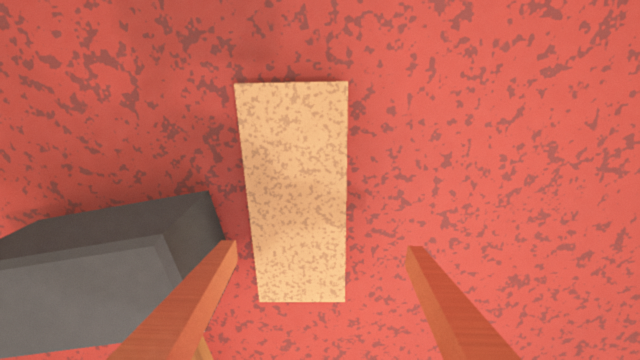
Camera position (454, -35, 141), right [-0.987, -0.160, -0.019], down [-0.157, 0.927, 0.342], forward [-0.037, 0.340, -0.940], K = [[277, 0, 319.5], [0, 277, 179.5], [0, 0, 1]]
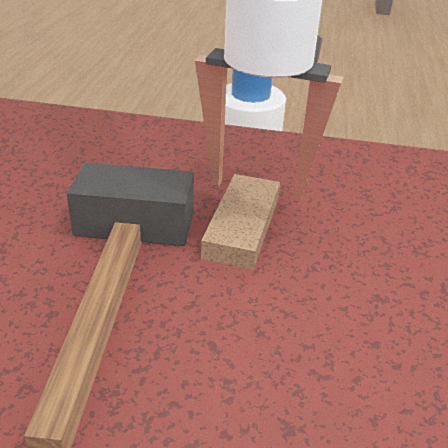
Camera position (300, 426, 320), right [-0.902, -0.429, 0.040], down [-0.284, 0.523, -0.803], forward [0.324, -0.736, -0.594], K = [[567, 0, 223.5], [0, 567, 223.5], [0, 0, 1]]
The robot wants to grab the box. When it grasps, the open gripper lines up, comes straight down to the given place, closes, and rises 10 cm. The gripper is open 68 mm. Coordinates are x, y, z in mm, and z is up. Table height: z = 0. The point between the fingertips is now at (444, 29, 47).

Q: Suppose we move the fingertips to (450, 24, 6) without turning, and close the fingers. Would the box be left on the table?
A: No

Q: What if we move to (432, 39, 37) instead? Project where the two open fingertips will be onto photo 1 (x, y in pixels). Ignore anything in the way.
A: (269, 259) and (421, 264)

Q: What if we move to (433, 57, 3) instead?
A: (275, 249) and (392, 253)

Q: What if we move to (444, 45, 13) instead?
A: (253, 238) and (380, 242)

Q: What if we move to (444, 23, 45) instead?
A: (239, 233) and (409, 237)

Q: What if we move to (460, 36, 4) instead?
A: (230, 211) and (354, 214)
